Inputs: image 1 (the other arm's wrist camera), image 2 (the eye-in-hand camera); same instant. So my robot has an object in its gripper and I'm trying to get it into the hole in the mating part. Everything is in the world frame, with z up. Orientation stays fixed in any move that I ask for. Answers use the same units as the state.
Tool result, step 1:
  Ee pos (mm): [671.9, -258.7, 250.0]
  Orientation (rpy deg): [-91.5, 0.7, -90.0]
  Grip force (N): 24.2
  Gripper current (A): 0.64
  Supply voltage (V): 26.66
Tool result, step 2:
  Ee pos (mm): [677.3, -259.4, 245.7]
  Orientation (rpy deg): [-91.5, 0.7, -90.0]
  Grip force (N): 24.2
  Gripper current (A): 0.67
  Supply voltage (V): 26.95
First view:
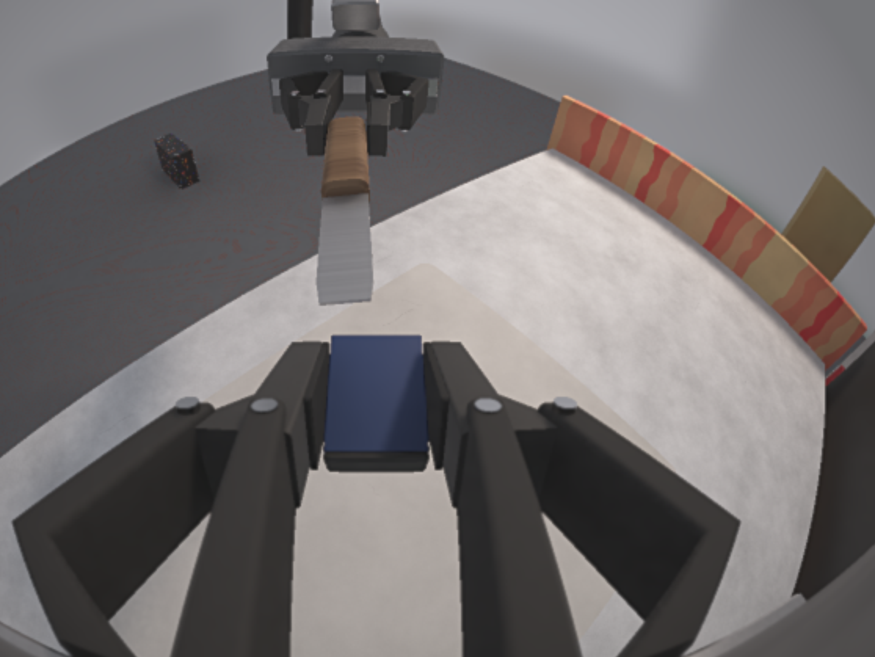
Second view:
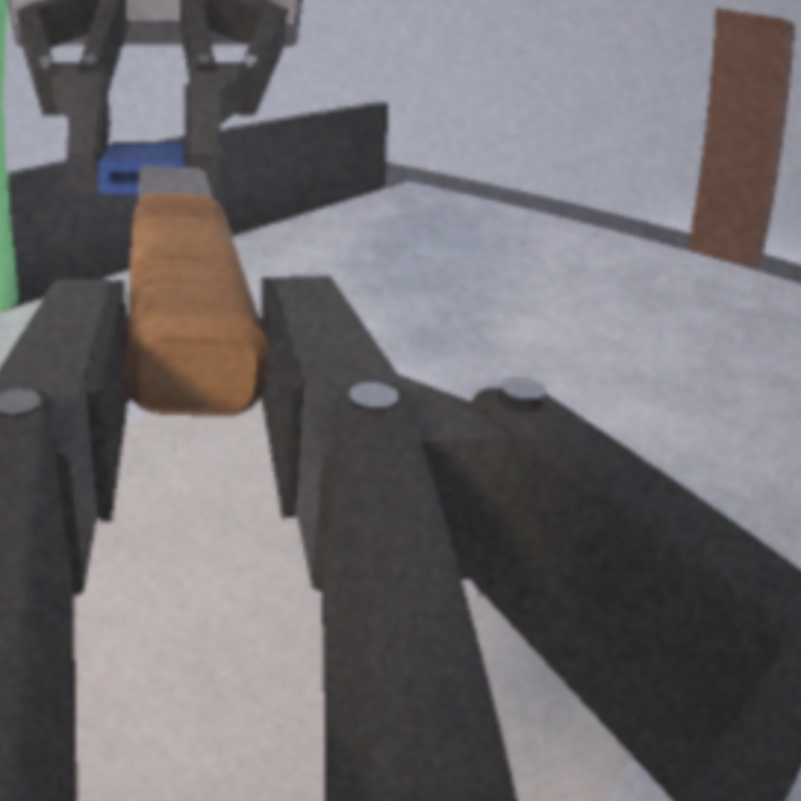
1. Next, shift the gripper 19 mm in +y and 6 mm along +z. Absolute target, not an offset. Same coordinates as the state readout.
[677.3, -240.4, 251.7]
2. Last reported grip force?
24.2 N
